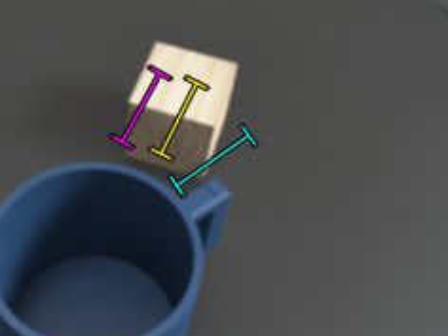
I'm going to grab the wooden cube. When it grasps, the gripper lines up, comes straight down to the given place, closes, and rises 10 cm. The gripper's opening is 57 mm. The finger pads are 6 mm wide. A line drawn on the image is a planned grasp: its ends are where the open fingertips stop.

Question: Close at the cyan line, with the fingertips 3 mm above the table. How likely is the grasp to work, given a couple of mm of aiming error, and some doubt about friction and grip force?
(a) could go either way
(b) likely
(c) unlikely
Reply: c
